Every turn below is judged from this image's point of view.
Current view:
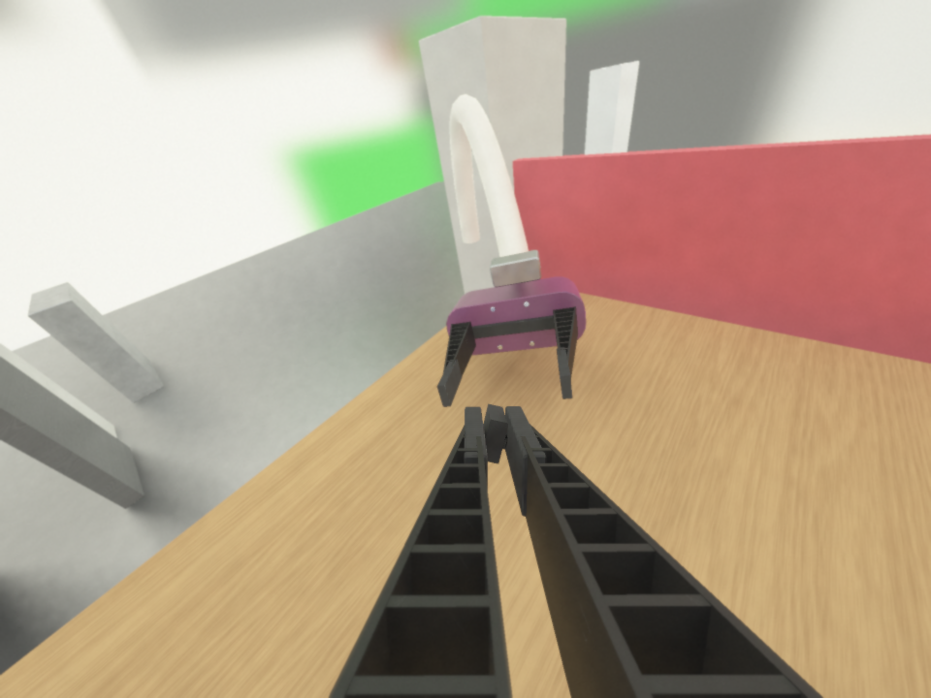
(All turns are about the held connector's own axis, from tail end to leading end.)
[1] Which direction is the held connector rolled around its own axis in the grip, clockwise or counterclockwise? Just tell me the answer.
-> clockwise
